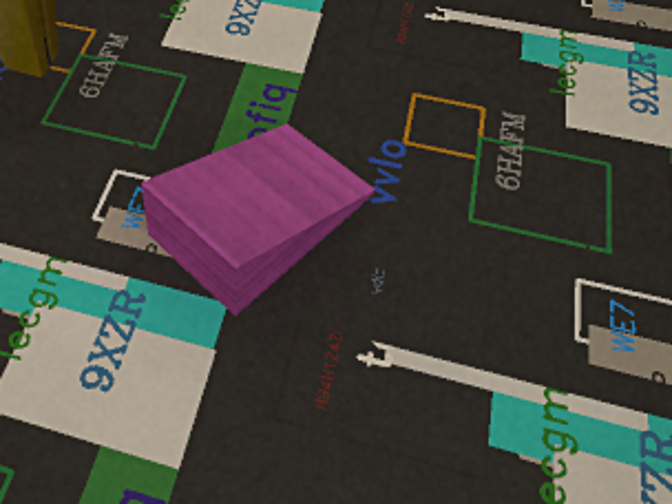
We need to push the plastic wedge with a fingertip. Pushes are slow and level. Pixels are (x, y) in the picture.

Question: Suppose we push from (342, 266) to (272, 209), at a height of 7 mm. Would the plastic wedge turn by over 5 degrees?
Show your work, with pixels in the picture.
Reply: In the picture, it goes mostly left.
The center of mass is at (243, 213). Projected to the push's height, it's at (243, 221).
The push's line passes above the center of mass.
Pushing left, above the center of mass, turns it counterclockwise.
Answer: Yes.
